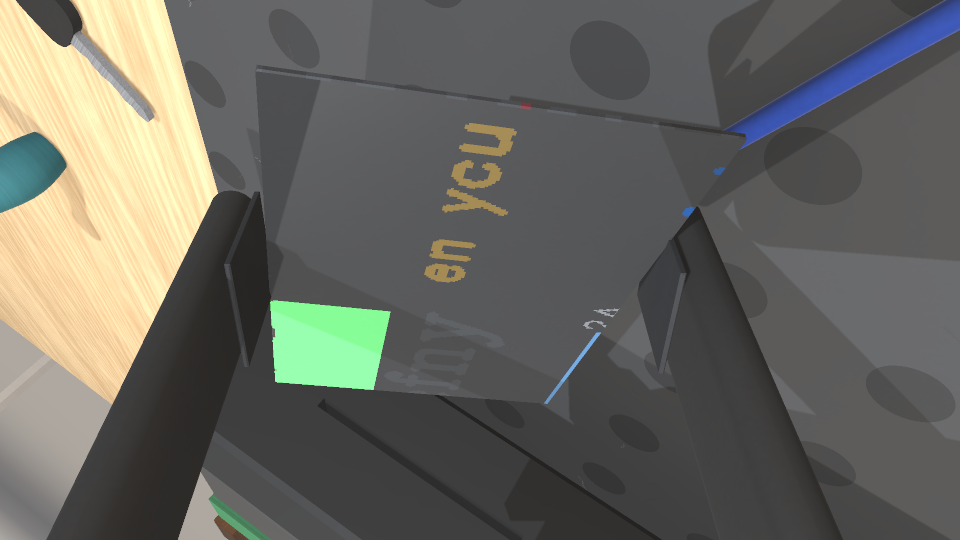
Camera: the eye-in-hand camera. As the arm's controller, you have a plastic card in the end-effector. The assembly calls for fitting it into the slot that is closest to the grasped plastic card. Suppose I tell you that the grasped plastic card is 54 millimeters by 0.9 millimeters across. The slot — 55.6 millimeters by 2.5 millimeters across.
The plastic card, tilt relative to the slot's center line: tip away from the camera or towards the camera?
away
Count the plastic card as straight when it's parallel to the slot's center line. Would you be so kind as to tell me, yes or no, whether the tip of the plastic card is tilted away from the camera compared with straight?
Yes
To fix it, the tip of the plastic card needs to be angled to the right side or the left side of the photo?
It needs to be angled to the right side.
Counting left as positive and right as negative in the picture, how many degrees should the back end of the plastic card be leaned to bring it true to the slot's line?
7°
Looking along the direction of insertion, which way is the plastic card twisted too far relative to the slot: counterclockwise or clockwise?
counterclockwise
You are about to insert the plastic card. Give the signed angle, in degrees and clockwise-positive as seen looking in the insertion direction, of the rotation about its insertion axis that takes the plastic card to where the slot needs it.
+34°
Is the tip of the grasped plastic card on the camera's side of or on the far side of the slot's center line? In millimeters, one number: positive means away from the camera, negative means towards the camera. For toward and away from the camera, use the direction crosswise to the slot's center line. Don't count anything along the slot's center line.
+4.9
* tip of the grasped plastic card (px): (415,391)
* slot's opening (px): (416,468)
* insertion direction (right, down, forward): [-0.06, 0.57, 0.82]
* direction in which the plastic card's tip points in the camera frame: [-0.19, 0.49, 0.85]
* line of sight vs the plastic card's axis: 22°
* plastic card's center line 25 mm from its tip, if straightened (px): (413,327)
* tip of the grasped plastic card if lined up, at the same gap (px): (415,414)
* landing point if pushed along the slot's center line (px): (416,447)
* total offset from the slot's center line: 4.9 mm
